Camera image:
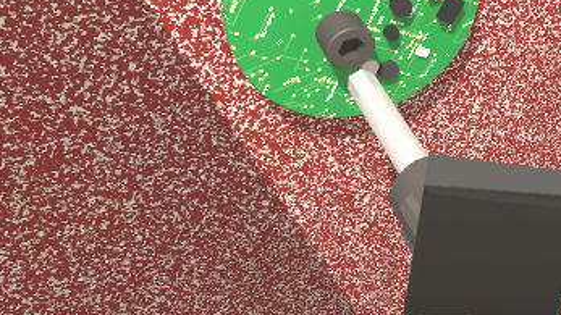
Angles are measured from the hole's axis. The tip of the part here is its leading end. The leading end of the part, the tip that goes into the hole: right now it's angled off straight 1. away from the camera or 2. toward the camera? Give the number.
1

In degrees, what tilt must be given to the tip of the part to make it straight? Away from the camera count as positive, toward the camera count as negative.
-3°

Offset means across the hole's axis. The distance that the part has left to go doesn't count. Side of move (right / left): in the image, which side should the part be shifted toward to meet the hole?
Right

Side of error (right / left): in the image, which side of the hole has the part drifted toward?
Left

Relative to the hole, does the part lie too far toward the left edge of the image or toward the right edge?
It lies too far toward the left edge.

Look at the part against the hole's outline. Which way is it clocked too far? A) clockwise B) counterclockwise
B

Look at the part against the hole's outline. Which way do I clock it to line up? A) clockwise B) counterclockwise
A

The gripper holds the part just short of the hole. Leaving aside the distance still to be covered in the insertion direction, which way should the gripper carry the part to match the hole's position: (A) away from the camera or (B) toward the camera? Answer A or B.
A
